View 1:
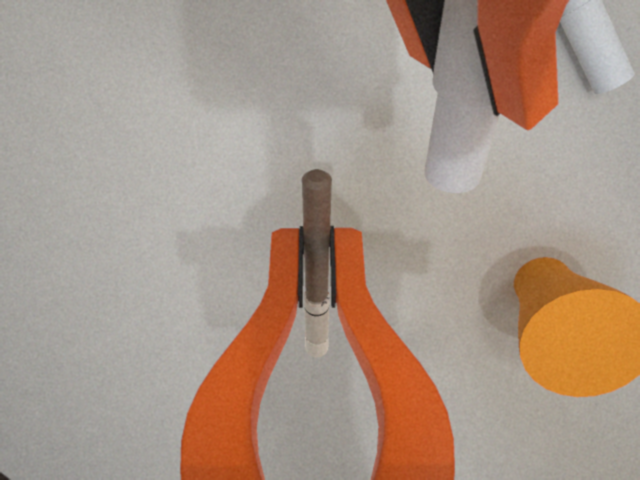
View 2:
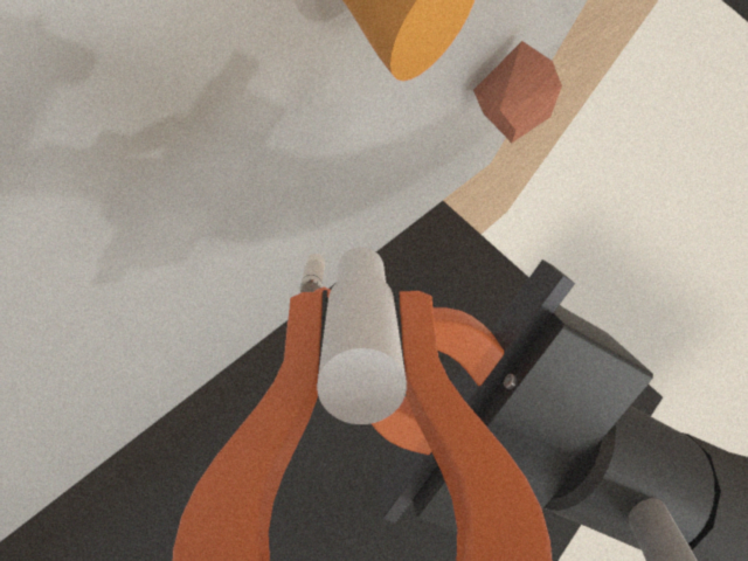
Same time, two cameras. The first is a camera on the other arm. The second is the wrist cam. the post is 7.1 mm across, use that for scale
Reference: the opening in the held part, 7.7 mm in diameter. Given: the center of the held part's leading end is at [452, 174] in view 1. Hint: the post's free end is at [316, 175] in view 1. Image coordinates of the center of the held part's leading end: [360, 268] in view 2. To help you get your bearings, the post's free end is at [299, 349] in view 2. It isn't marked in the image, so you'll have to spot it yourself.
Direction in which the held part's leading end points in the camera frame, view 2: [-0.03, -0.37, 0.93]
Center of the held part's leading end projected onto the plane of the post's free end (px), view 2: [360, 266]
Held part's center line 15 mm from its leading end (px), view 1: [465, 118]
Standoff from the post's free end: 2.3 mm
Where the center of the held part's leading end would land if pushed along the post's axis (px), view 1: [449, 182]
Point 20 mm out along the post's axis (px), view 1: [316, 99]
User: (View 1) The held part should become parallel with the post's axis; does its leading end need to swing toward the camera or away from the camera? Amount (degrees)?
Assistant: 1° toward
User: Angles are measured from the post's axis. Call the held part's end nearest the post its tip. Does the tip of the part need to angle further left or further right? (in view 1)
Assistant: Further left
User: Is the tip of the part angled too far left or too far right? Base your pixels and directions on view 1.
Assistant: Too far right
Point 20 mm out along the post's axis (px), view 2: [293, 384]
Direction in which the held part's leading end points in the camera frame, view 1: [0.04, 0.65, 0.76]
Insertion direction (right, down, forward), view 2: [-0.05, -0.33, 0.94]
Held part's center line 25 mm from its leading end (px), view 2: [361, 307]
